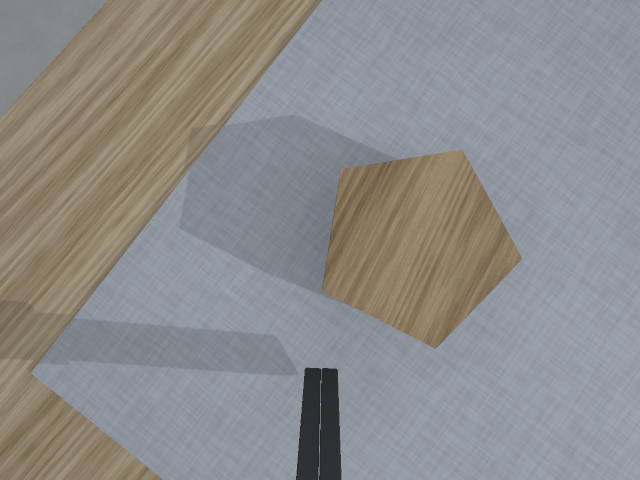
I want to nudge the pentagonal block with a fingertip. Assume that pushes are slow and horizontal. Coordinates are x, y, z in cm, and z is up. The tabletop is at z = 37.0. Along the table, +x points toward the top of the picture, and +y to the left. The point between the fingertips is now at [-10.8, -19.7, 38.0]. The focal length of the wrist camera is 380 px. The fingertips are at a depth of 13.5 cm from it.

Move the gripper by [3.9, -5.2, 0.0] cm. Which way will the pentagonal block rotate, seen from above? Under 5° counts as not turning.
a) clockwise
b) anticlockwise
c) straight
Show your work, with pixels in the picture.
The push goes from [321, 380] to [466, 270].
In the picture, it goes mostly right.
The center of mass is at [405, 245]. Projected to the push's height, it's at [401, 246].
The push's line passes below the center of mass.
Pushing right, below the center of mass, turns it counterclockwise.
Answer: b
